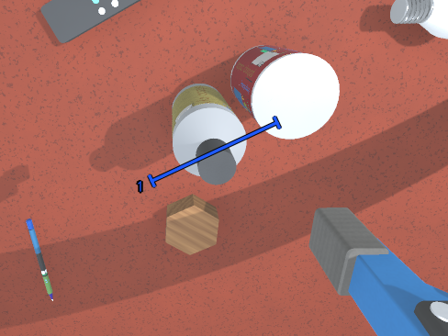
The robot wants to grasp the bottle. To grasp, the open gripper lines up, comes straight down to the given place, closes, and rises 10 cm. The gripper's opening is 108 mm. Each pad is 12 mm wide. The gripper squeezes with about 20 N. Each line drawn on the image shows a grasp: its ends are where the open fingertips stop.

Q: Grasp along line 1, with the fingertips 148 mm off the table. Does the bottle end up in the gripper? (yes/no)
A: yes
